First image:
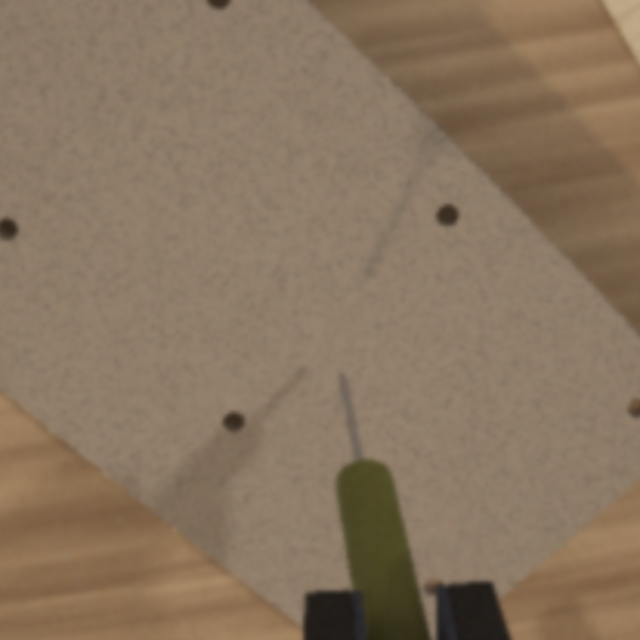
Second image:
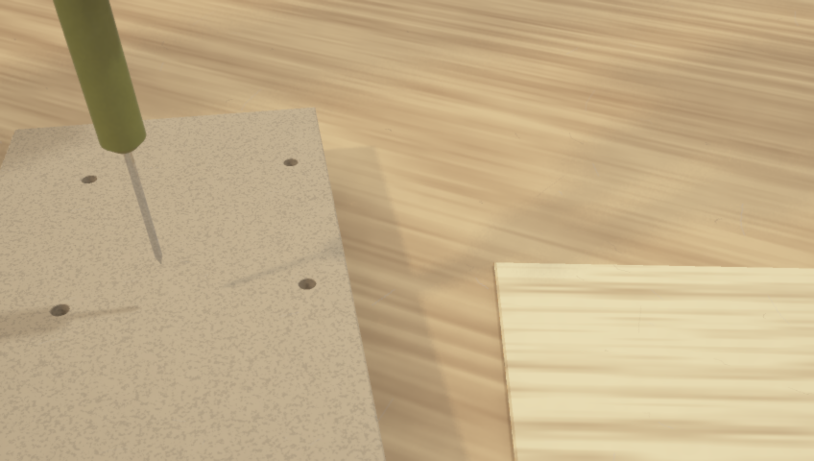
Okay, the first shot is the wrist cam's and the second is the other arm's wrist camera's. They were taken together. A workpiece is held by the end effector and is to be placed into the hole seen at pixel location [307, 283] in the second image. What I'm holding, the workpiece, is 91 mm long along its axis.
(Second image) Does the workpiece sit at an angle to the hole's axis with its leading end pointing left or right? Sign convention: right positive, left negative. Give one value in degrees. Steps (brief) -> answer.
Leading end at (161, 263)
50 mm back along its center line: (103, 73)
If it were straight, that would be at (120, 60)
The difference has a component of 16.4 px left
At about 5.46 px/mm, that's 16.4 / 5.46 = 3.0 mm
Its rear end leans asin(3.0 / 50) = 3° that way, so its leading end points right
Answer: 3
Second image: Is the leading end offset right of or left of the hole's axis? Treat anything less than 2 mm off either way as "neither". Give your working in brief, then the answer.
Leading end at (161, 263), hole at (307, 283)
Gap along the axis ≈ 13.0 mm
Pushed straight in, it lands at (169, 307)
Its miss has a component of 139.4 px left
Scale that way ≈ 4.23 px/mm
Offset = 139.4 / 4.23 = 33.0 mm
Answer: Left
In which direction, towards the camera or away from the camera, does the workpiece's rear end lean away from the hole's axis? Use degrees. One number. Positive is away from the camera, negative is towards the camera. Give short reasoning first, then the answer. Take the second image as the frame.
If it were straight, the workpiece would be seen about 54° from end-on
It's seen about 49° from end-on
Its rear end leans 54 - 49 = 5° towards the camera, so its leading end points away from the camera
Answer: -5
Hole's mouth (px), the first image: (447, 215)
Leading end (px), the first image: (341, 373)
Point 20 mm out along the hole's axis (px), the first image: (466, 248)
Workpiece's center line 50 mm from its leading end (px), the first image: (376, 541)
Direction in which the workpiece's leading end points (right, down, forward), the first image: [-0.07, -0.49, 0.87]
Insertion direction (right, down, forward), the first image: [-0.04, -0.40, 0.92]
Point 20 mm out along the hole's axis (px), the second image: (302, 216)
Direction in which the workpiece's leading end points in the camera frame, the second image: [0.03, 0.75, 0.67]
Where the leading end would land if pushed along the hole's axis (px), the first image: (336, 346)
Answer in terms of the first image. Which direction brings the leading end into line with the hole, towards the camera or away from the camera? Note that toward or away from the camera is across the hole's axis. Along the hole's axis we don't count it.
Towards
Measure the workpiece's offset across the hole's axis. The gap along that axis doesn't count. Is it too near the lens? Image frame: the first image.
No
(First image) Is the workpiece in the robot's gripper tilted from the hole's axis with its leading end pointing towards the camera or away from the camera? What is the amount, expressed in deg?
Towards, 6°
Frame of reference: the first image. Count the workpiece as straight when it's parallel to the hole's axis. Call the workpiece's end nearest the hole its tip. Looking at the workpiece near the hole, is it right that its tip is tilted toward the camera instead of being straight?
Yes
